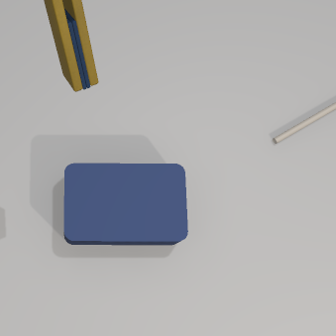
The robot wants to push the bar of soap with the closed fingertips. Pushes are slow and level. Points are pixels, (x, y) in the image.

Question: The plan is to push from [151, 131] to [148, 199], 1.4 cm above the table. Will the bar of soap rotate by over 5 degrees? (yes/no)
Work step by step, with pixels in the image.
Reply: In the image, it goes mostly down.
The center of mass is at [123, 204].
The push's line passes right of the center of mass.
Pushing down, right of the center of mass, turns it clockwise.
Answer: yes
